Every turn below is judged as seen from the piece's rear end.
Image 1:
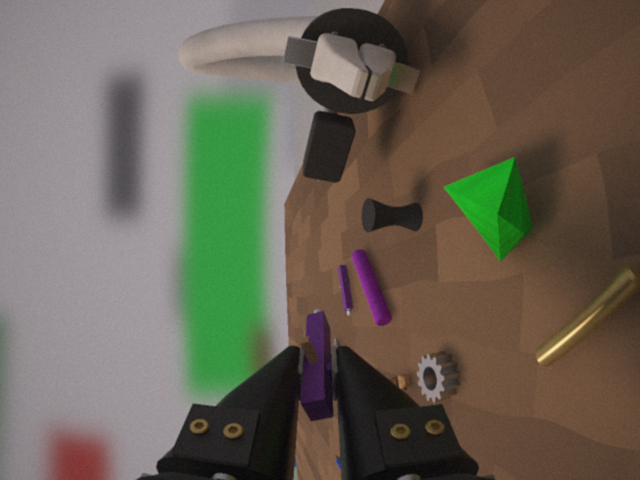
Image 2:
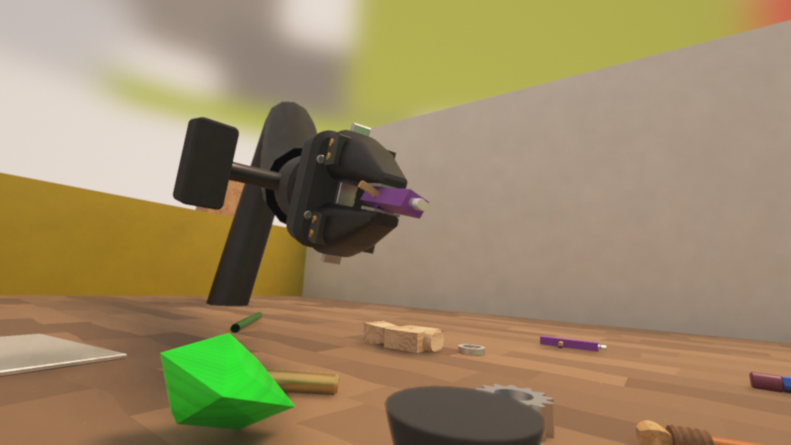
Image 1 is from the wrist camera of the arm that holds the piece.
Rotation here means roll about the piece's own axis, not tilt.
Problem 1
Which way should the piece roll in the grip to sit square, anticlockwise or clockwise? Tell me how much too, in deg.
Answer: Clockwise, 18 degrees
